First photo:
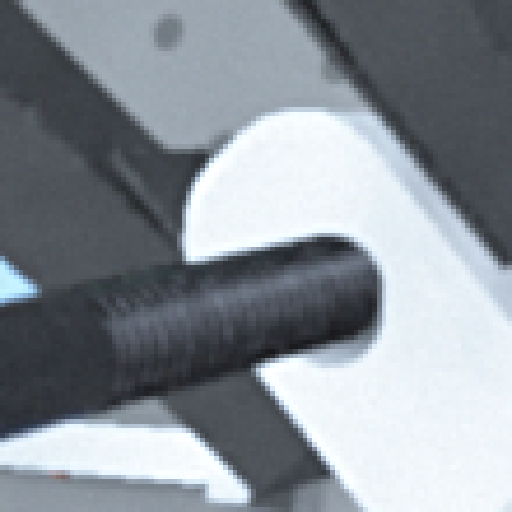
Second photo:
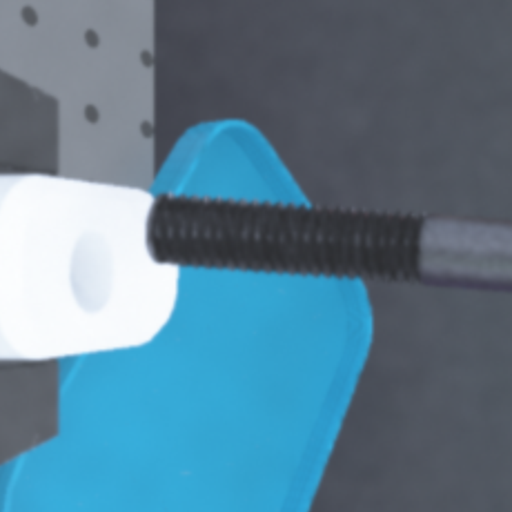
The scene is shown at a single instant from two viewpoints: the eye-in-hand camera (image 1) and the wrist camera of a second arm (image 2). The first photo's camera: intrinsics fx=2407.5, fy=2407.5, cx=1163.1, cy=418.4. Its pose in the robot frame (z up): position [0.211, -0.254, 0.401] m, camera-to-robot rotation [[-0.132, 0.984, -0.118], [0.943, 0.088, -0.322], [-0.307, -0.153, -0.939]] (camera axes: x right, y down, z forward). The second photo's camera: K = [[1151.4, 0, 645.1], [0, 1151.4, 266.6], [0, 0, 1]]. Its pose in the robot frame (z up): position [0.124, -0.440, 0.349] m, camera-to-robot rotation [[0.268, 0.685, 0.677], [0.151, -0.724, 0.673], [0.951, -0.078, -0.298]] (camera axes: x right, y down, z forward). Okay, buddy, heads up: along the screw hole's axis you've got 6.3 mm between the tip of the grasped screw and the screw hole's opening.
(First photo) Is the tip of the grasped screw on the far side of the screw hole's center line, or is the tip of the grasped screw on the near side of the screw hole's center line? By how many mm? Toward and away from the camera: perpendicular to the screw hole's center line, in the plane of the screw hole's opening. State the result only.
Near side, 4.7 mm
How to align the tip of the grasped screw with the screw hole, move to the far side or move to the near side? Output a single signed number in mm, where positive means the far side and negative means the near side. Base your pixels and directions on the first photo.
4.7
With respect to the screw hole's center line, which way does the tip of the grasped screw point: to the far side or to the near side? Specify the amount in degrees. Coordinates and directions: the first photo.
Near side, 2 degrees
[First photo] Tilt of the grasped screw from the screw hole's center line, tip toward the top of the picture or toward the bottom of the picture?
Up
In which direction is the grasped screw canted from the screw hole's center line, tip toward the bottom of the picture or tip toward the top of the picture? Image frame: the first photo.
Up
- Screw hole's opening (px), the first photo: x=328, y=306
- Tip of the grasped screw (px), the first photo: x=336, y=287
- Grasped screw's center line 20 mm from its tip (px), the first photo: x=154, y=332
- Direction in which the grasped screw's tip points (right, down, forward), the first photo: [0.23, -0.19, 0.95]
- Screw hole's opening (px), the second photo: x=92, y=272
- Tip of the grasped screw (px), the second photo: x=158, y=228
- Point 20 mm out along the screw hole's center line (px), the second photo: x=279, y=272
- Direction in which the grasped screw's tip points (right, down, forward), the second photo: [-1.00, -0.08, -0.02]
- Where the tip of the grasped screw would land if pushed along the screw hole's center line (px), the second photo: x=100, y=228
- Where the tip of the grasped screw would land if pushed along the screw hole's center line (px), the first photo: x=384, y=283
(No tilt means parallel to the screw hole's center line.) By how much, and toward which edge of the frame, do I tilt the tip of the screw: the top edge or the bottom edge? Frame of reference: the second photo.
5° toward the bottom edge
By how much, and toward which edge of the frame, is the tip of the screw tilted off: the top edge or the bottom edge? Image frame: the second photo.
5° toward the top edge
